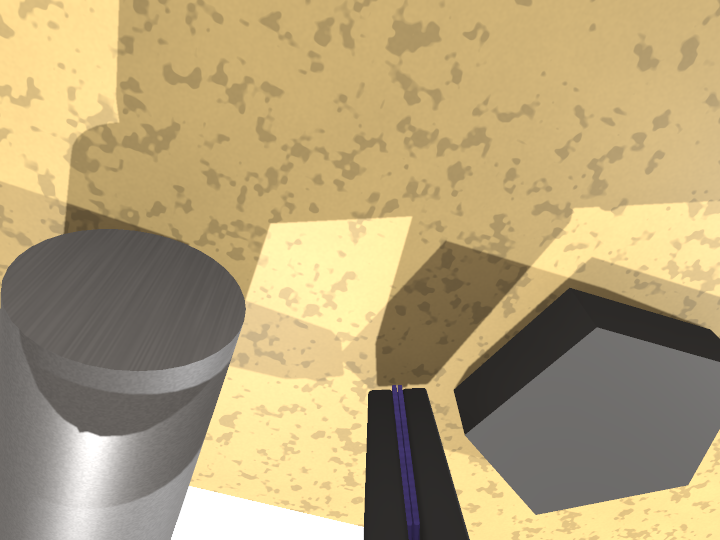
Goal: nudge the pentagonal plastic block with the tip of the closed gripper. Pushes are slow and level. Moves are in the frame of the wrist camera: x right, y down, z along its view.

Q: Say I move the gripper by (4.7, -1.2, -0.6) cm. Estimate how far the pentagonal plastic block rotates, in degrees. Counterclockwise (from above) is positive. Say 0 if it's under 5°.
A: -29

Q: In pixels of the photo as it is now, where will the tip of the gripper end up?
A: (616, 361)

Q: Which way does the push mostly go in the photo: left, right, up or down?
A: right

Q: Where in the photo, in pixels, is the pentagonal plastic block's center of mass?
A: (592, 410)

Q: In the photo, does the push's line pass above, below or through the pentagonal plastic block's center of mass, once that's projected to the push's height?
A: Above it

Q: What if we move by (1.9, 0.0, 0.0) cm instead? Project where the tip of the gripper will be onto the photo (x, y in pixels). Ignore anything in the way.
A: (479, 407)
